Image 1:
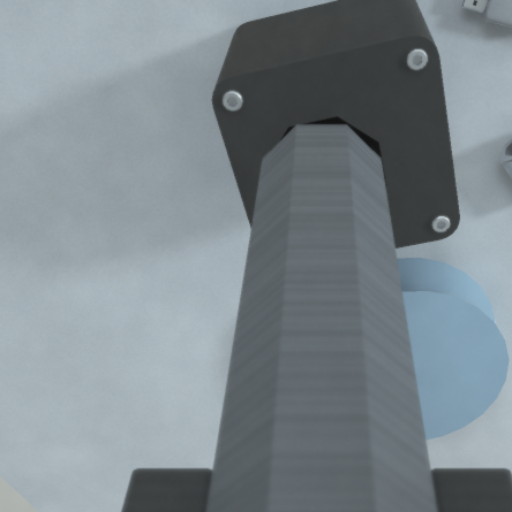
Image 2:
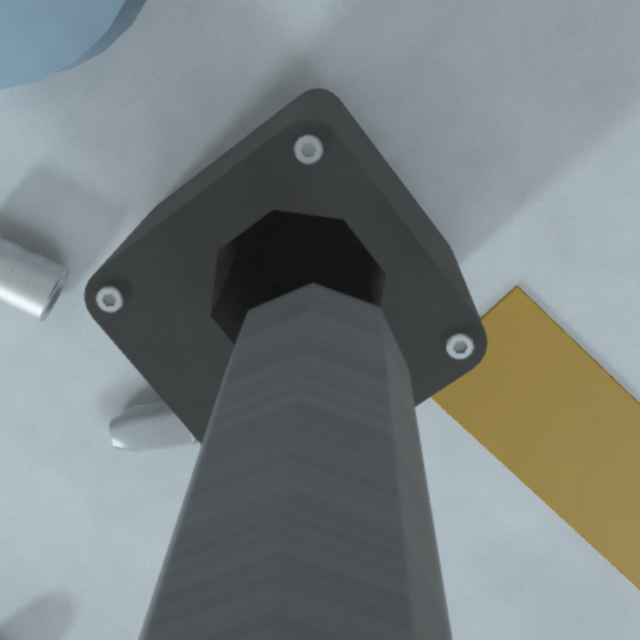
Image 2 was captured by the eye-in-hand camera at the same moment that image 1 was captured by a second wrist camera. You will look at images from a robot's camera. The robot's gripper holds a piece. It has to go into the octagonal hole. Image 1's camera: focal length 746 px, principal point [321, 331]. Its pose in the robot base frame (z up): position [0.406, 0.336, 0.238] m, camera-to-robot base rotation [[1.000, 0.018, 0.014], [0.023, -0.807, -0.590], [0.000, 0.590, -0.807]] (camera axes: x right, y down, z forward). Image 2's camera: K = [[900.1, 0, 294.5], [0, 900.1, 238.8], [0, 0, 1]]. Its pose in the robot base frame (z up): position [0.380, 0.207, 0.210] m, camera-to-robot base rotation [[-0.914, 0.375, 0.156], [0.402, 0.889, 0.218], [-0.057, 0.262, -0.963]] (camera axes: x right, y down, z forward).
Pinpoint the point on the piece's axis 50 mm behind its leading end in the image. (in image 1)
[321, 296]
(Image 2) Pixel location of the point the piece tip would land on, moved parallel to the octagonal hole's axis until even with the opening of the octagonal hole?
[319, 328]
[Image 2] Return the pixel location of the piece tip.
[316, 370]
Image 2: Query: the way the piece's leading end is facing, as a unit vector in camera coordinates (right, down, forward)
[0.06, -0.26, 0.96]
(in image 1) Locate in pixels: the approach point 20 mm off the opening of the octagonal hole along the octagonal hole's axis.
[326, 211]
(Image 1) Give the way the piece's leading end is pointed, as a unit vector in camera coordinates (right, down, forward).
[0.00, -0.59, 0.81]
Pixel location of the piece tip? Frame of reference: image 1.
[321, 181]
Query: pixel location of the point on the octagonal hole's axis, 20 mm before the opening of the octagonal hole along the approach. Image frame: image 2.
[290, 335]
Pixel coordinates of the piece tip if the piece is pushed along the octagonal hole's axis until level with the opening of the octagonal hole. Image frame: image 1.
[321, 149]
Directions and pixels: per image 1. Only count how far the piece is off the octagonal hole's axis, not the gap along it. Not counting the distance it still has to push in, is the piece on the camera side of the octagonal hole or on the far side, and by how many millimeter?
On the camera side, 8 mm.
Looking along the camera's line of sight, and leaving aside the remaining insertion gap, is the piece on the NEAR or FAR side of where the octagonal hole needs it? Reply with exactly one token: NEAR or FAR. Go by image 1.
NEAR
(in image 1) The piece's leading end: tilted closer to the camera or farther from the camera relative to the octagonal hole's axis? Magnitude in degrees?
0 degrees
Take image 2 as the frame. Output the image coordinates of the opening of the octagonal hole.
[297, 295]
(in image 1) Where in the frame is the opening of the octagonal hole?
[325, 176]
